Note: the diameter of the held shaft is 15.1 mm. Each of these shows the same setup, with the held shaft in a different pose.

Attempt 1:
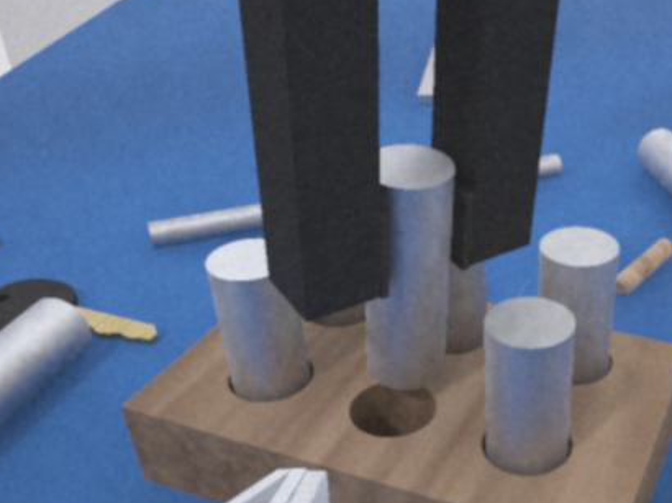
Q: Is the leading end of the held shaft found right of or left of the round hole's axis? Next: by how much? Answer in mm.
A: right, 3.2 mm
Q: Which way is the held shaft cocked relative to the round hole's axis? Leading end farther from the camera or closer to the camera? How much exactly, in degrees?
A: farther, 4 degrees
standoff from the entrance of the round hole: 4.8 mm

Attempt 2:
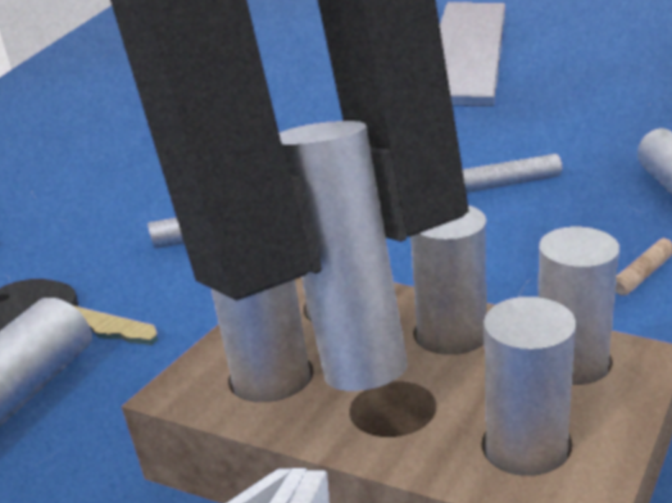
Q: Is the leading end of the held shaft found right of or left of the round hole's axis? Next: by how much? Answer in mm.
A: left, 4.2 mm
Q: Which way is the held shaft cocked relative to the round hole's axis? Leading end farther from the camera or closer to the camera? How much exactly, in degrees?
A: closer, 11 degrees
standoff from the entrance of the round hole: 11.4 mm

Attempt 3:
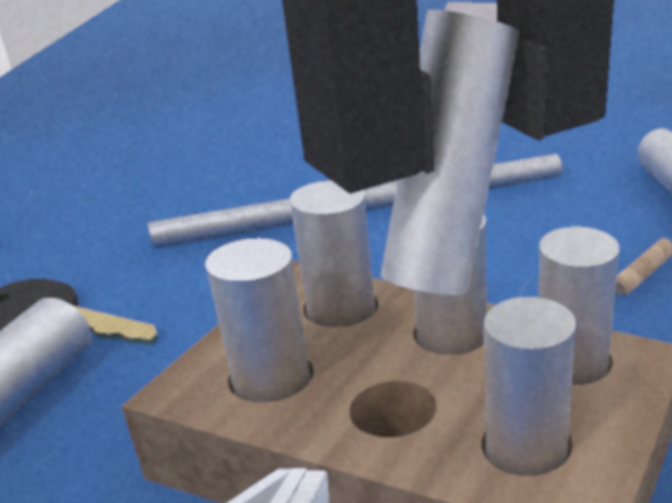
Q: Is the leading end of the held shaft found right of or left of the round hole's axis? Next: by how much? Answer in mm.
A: right, 7.3 mm
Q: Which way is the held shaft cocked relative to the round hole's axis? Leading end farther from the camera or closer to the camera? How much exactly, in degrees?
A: closer, 21 degrees
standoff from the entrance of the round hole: 29.5 mm

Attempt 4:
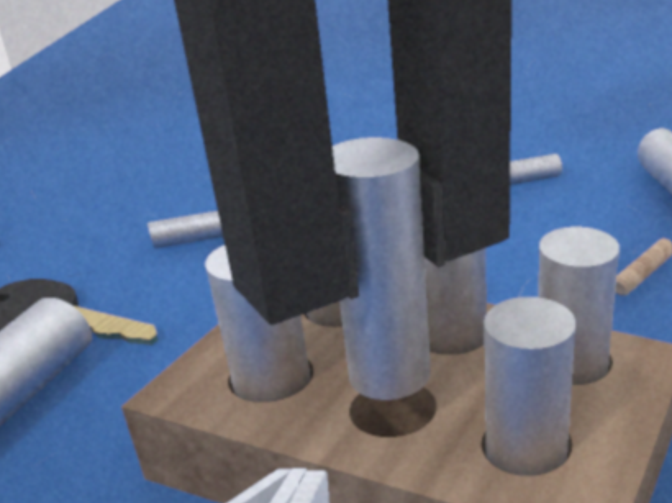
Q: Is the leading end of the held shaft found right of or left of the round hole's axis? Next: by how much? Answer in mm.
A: 0.0 mm
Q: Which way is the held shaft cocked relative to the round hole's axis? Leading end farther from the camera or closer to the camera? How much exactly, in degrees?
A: 0 degrees
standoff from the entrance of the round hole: 8.4 mm

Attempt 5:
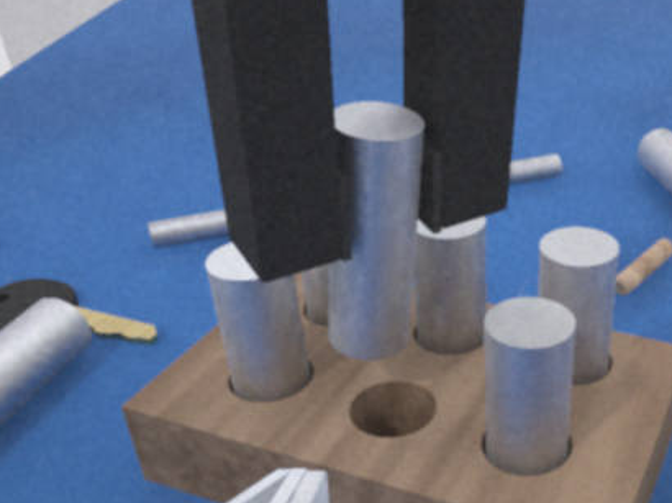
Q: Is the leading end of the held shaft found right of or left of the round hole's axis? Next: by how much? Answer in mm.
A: left, 3.2 mm
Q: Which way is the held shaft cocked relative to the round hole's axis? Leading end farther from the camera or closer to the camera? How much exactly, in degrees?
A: farther, 3 degrees
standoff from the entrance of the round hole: 12.5 mm

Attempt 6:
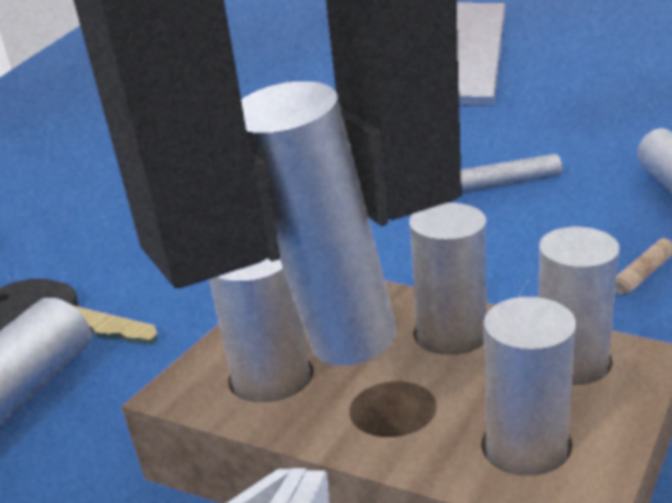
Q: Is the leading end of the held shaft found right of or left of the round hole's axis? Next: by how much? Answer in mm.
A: left, 5.7 mm
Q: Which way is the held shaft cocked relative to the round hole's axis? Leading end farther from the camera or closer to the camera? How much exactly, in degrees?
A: farther, 5 degrees
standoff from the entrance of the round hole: 20.7 mm

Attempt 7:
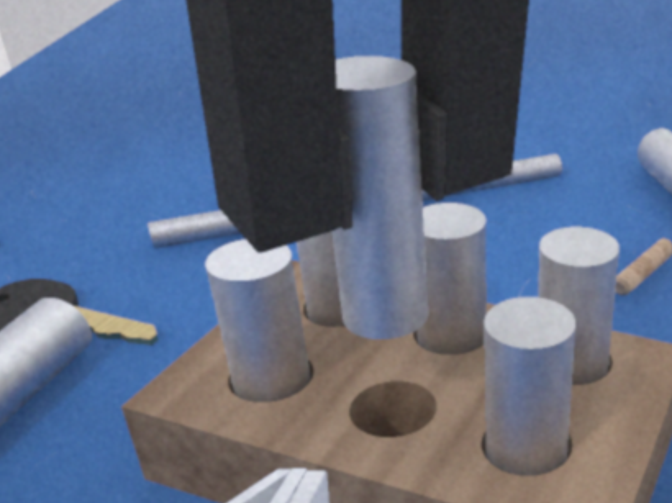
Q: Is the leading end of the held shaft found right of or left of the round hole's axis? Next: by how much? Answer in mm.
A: right, 0.2 mm
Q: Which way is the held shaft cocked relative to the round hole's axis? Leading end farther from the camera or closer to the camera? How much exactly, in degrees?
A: 0 degrees
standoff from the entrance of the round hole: 21.9 mm

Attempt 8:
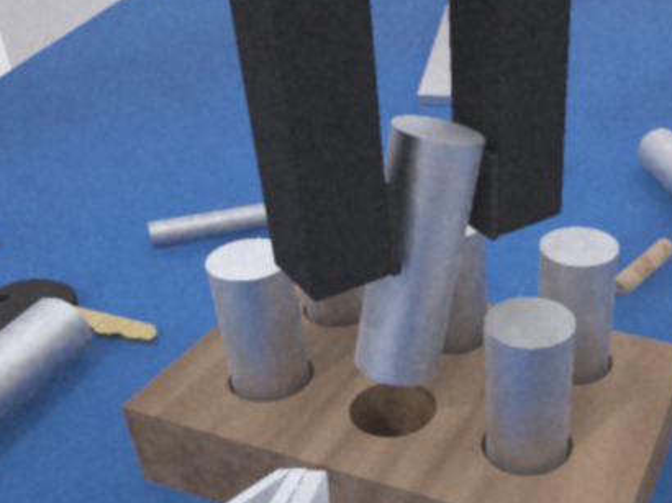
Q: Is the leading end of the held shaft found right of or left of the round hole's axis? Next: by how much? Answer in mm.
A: right, 1.3 mm
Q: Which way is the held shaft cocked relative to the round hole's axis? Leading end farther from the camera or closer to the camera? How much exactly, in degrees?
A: closer, 7 degrees
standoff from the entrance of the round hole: 12.8 mm
